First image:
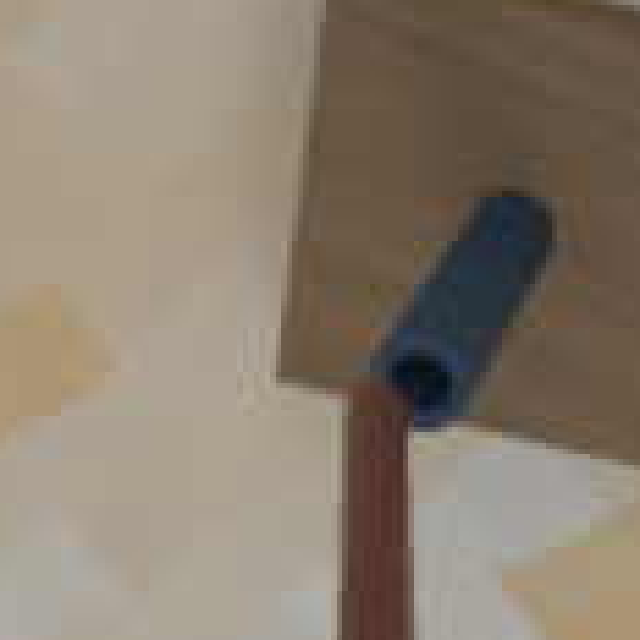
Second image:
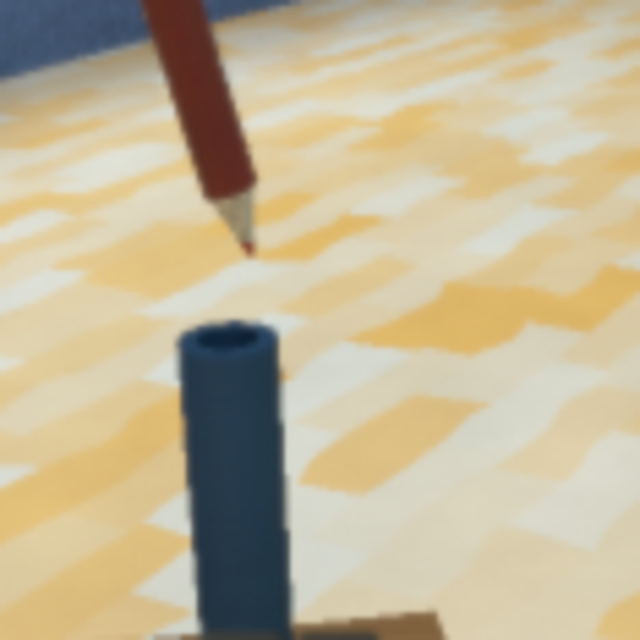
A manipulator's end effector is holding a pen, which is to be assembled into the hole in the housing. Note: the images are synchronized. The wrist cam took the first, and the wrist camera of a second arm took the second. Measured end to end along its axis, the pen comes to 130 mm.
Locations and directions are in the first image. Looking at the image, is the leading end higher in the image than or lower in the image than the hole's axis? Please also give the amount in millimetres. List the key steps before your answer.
Leading end at (374, 377), hole at (419, 383)
Gap along the axis ≈ 15.3 mm
Pushed straight in, it lands at (398, 341)
Its miss has a component of 40.0 px toward the top of the picture
Scale that way ≈ 5.95 px/mm
Offset = 40.0 / 5.95 = 6.7 mm
Final answer: Higher, 6.7 mm

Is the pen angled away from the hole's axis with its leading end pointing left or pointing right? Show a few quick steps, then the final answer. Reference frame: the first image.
Leading end at (374, 377)
50 mm back along its center line: (375, 523)
If it were straight, that would be at (278, 520)
The difference has a component of 94.1 px right
At about 7.7 px/mm, that's 94.1 / 7.7 = 12.2 mm
Its rear end leans asin(12.2 / 50) = 14° that way, so its leading end points left
Final answer: Left

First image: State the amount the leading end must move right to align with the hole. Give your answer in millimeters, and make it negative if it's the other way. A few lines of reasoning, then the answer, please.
Leading end at (374, 377), hole at (419, 383)
Gap along the axis ≈ 15.3 mm
Pushed straight in, it lands at (398, 341)
Its miss has a component of 21.0 px left
Scale that way ≈ 6.27 px/mm
Offset = 21.0 / 6.27 = 3.3 mm
Final answer: 3.3

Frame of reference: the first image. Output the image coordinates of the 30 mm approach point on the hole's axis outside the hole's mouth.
(373, 459)

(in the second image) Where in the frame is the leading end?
(252, 256)

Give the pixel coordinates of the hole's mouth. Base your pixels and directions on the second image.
(227, 338)

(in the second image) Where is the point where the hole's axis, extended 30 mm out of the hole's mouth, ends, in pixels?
(216, 158)

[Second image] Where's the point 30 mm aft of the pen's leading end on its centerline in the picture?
(195, 78)

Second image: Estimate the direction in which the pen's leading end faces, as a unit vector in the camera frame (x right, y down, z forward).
[0.27, 0.85, 0.45]

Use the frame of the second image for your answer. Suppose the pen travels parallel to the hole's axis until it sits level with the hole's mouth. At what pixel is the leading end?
(257, 348)

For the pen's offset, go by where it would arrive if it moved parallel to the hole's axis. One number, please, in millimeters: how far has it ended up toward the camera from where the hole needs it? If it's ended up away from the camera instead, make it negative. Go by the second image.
+5.8 mm

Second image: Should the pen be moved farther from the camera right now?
Yes
